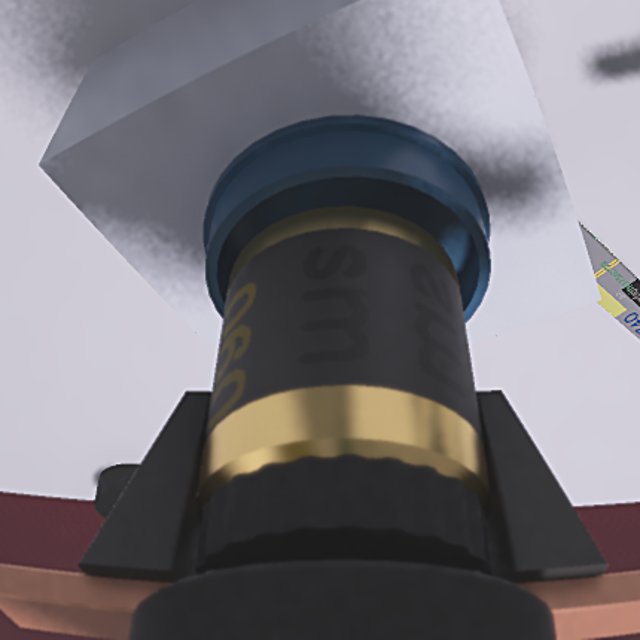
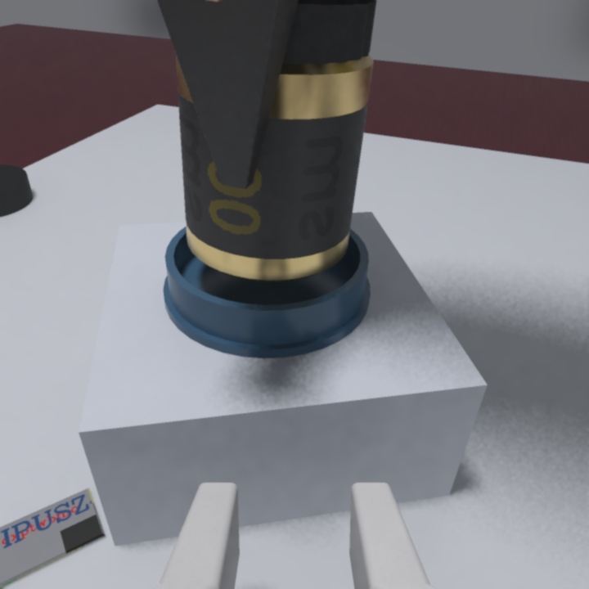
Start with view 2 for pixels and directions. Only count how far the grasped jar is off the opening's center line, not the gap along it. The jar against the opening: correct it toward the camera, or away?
toward the camera
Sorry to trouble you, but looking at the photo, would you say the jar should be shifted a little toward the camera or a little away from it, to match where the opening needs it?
toward
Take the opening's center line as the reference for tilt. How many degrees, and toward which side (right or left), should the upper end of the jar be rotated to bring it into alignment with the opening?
2° to the left
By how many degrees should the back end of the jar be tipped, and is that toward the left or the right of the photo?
2°, toward the left.
